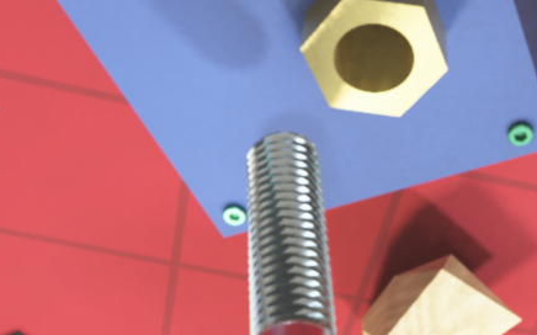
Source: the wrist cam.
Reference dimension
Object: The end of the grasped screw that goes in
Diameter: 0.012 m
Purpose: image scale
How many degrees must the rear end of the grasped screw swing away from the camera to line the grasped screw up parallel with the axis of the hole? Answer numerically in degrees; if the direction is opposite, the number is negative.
1
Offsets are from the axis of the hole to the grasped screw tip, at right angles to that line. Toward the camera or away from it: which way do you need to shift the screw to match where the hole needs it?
Toward
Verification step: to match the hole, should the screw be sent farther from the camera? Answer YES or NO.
NO
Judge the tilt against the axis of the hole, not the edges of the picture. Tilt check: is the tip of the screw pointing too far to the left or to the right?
left
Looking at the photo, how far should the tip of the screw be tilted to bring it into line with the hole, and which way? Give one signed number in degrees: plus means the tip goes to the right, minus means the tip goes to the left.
7°
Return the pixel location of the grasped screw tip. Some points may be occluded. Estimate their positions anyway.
(283, 158)
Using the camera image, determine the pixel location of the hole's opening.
(374, 59)
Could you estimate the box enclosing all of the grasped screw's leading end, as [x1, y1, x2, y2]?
[247, 130, 318, 185]
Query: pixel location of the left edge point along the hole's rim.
(333, 54)
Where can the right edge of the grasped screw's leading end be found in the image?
(318, 159)
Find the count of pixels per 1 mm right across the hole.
6.4
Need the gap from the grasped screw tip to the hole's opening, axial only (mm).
8.2
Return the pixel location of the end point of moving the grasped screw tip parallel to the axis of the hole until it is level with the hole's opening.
(287, 126)
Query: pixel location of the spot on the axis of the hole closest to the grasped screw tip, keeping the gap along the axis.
(372, 92)
